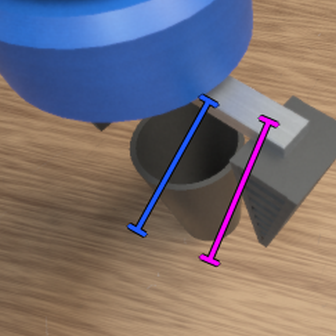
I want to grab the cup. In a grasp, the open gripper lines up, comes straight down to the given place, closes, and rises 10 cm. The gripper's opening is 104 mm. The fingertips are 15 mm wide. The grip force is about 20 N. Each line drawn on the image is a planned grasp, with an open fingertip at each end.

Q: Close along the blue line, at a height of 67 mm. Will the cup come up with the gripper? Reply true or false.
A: true
